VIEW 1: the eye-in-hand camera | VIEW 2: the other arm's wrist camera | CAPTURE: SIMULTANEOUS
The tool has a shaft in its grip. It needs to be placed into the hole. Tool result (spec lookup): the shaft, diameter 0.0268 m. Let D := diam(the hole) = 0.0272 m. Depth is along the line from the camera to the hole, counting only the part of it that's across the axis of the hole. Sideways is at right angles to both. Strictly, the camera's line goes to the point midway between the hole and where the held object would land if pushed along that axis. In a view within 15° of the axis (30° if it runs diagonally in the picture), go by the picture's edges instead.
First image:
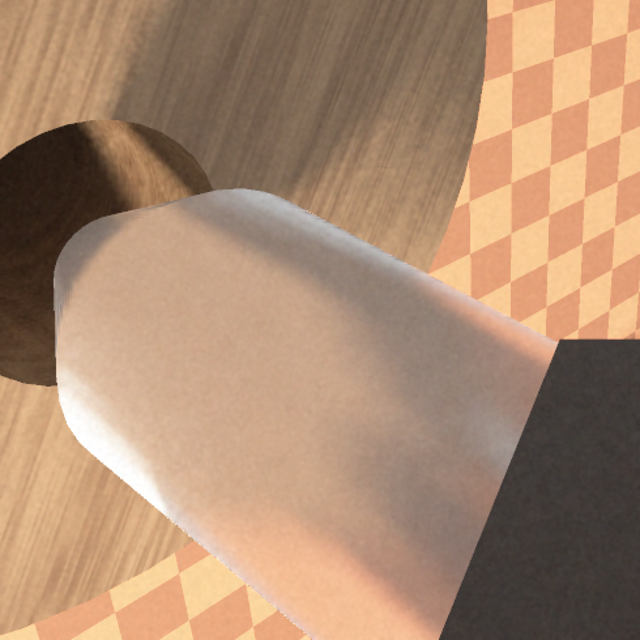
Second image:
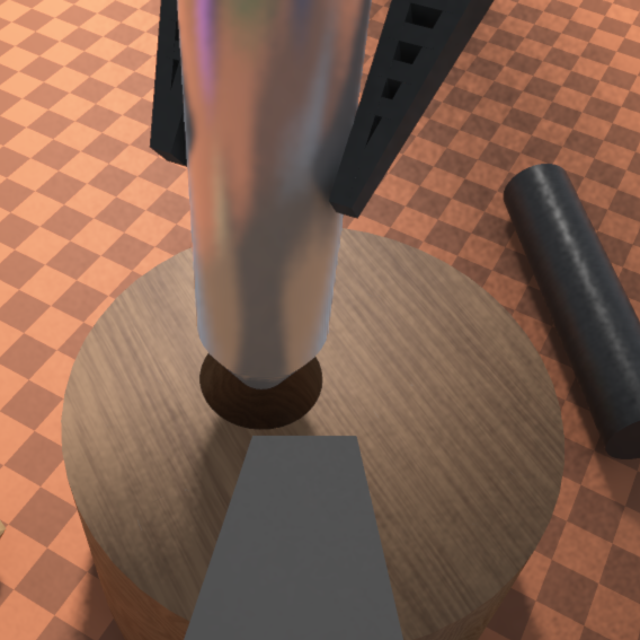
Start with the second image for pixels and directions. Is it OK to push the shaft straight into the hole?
Yes. It's lined up and straight, so slide it straight in.
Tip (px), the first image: (112, 269)
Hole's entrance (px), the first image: (93, 256)
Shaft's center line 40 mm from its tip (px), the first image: (396, 458)
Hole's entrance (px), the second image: (261, 377)
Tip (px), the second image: (261, 368)
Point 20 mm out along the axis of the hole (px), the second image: (263, 319)
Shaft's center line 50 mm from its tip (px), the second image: (267, 197)
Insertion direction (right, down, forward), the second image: [-0.05, 0.63, 0.78]
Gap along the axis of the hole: 3 mm
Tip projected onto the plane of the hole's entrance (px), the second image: (261, 377)
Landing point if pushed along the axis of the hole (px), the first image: (93, 256)
